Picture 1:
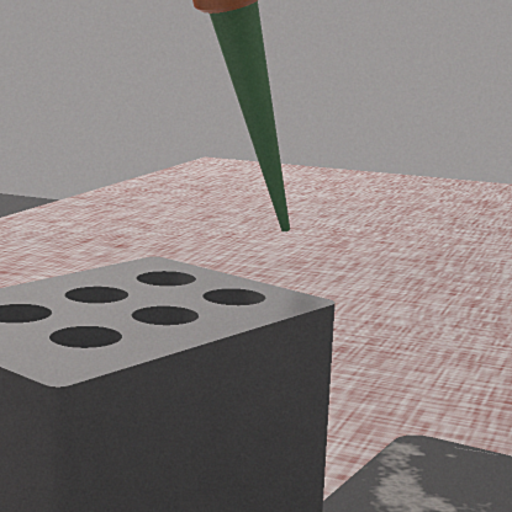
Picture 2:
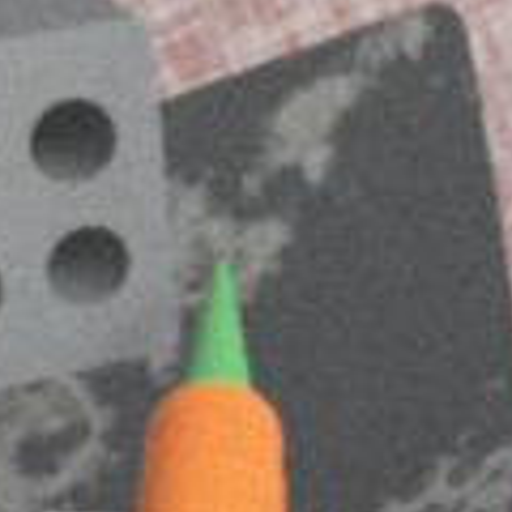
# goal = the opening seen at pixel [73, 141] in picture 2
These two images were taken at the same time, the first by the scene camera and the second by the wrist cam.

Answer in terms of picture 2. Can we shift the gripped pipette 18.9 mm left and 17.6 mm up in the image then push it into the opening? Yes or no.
No. Tilt the gripped pipette's rear end 20° right, pivoting on its tip. Then make that move, and push it straight in.
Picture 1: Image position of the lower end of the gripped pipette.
(285, 229)
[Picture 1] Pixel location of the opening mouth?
(166, 278)
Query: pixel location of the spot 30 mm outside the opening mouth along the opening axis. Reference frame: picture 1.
(168, 141)
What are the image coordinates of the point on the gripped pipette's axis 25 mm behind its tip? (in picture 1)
(260, 123)
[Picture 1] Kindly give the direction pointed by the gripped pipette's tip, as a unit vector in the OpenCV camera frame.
[0.24, 0.85, 0.47]
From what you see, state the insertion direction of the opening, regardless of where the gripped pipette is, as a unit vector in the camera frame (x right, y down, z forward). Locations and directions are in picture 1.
[-0.03, 0.96, 0.27]
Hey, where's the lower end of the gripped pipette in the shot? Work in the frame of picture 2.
(221, 263)
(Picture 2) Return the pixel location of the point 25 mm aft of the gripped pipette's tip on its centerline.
(218, 336)
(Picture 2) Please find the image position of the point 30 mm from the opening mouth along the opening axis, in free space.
(127, 207)
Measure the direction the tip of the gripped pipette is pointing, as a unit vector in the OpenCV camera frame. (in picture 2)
[0.02, -0.47, 0.88]
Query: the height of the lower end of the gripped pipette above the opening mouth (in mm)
11.6
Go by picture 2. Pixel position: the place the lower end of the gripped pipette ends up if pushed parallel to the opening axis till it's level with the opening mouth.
(197, 236)
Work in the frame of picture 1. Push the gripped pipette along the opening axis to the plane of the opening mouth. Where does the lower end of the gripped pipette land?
(283, 281)
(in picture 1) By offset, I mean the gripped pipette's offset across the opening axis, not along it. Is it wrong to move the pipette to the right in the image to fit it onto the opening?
Yes
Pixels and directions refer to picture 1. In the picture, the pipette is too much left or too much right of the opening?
Too much right
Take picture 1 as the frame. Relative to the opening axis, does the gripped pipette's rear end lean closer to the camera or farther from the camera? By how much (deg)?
14° closer
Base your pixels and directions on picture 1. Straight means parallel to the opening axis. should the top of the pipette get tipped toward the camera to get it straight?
no
